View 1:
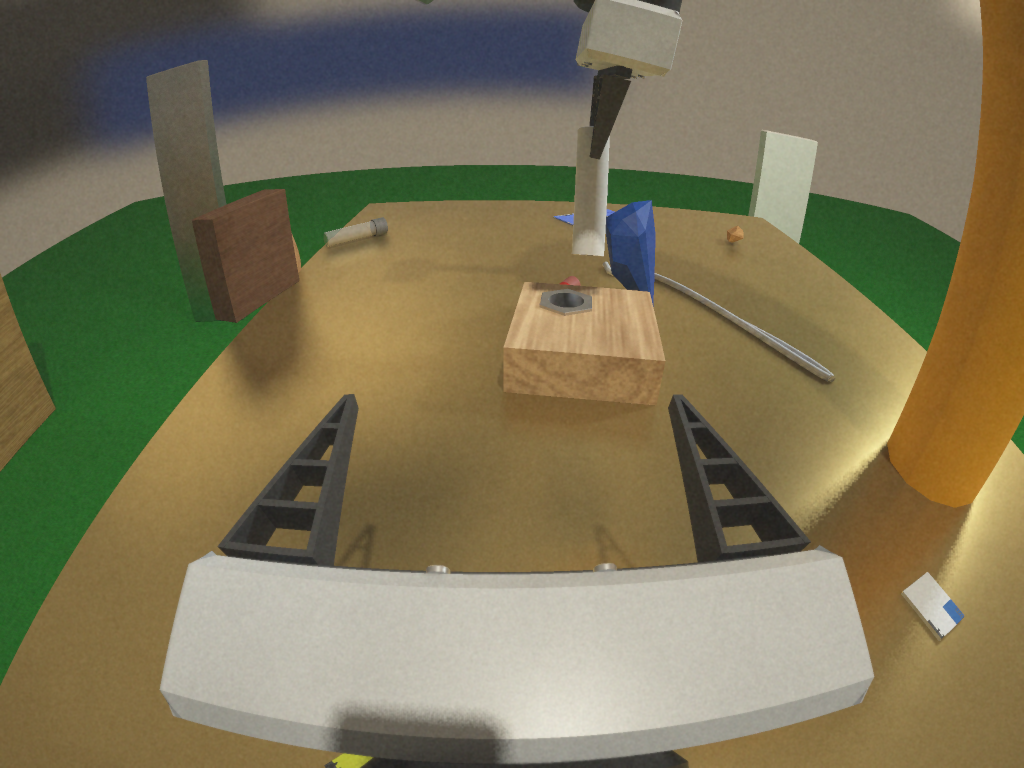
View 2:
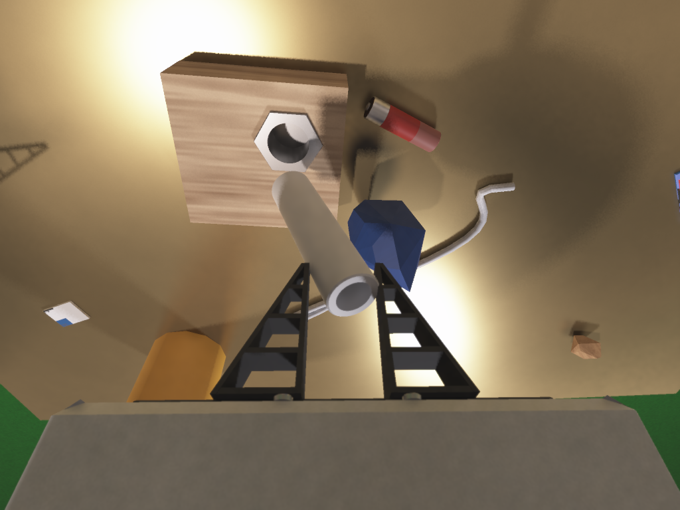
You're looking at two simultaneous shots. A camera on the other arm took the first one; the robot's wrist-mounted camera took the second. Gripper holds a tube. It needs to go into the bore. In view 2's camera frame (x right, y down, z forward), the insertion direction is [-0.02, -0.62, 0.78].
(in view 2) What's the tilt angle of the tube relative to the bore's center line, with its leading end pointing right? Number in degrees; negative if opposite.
-20
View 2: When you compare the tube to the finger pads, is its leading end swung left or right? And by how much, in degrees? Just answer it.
left, 20°
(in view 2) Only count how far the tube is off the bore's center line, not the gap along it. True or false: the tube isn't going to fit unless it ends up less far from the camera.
True
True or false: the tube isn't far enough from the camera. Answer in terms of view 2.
False
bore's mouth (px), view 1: (566, 299)
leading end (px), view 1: (587, 255)
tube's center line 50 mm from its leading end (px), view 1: (591, 180)
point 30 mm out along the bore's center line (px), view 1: (568, 258)
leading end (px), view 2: (291, 189)
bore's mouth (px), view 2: (288, 143)
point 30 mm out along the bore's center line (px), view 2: (283, 166)
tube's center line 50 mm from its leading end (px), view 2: (322, 242)
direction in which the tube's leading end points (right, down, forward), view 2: [-0.37, -0.59, 0.72]
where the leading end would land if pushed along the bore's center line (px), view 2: (295, 164)
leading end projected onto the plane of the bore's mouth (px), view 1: (584, 298)
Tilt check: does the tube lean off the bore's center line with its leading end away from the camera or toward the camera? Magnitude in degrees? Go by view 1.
toward, 20°
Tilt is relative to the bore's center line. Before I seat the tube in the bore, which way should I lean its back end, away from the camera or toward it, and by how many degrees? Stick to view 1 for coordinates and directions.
Toward the camera, by 20 degrees.
